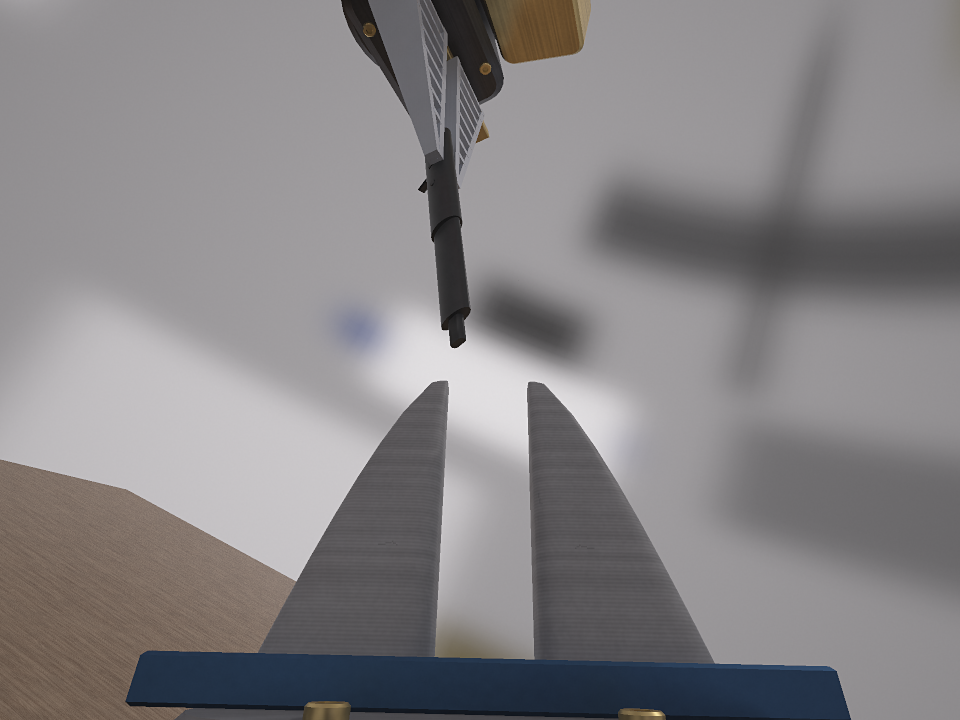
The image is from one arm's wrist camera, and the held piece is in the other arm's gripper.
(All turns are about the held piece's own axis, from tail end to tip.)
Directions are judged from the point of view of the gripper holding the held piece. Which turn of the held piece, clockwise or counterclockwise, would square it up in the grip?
Counterclockwise
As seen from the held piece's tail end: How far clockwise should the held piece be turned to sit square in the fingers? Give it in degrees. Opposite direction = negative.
-29
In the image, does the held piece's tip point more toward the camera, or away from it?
Toward
